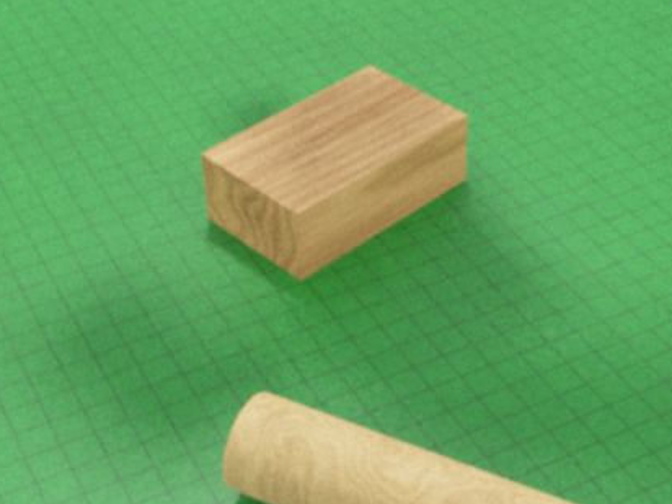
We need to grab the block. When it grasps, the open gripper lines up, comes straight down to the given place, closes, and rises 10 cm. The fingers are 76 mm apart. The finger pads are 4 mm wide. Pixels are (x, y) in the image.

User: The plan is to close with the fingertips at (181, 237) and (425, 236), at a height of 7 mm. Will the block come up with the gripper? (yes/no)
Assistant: no
